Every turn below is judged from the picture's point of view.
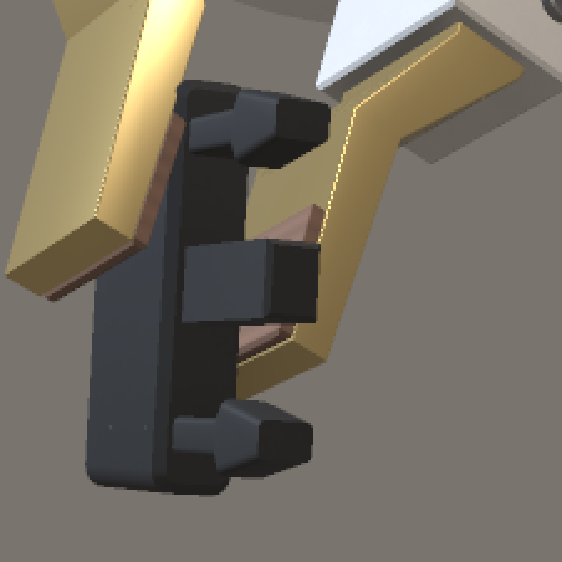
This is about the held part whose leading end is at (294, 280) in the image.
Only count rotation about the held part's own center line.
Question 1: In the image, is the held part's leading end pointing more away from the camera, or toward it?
toward
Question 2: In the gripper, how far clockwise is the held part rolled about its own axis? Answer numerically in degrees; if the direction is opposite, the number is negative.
-24
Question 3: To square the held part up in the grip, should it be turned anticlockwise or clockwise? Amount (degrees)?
clockwise, 24°
